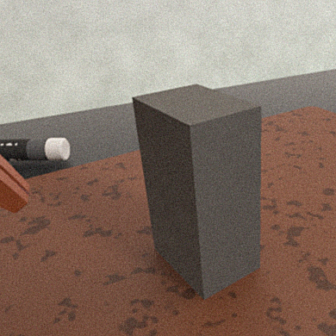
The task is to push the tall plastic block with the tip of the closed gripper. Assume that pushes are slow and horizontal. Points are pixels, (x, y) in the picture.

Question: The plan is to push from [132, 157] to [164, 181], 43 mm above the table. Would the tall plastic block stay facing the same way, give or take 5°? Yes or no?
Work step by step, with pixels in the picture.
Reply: In the picture, it goes mostly right.
The center of mass is at [200, 187].
The push's line passes below the center of mass.
Pushing right, below the center of mass, turns it counterclockwise.
Answer: No
